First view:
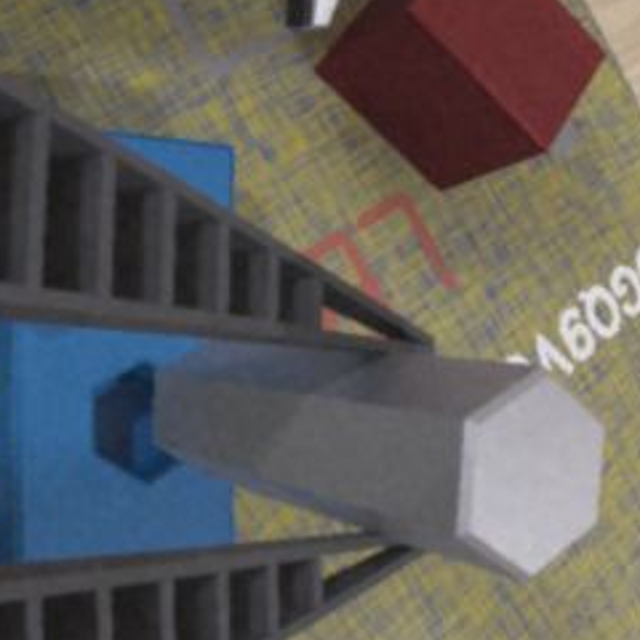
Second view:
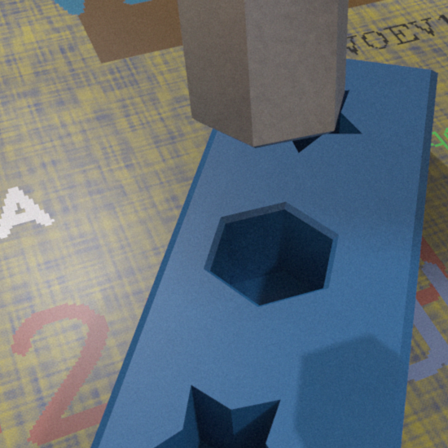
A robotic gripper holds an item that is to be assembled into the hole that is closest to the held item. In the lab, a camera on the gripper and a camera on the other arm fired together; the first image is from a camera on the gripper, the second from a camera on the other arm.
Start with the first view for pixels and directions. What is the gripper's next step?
Tilt the item's tail end 8° toward the top of the picture and 2° to the near side, pivoting on its leading end. Move the item 1 mm toward the bottom of the picture. Then slide it straight in.
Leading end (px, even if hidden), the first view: x=206, y=407
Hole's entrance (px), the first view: x=145, y=420
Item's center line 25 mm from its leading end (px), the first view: x=276, y=421
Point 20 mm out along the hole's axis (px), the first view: x=180, y=416
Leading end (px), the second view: x=270, y=109
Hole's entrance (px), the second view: x=272, y=251
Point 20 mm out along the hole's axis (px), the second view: x=272, y=170
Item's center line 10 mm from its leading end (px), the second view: x=268, y=44
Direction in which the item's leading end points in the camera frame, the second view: [0.00, 0.71, 0.70]
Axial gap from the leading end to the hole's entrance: 33 mm
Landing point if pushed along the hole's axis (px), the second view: x=271, y=255
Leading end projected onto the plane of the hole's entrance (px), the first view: x=145, y=415
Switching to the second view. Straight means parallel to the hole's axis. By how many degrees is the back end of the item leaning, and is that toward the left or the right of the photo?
2°, toward the left.
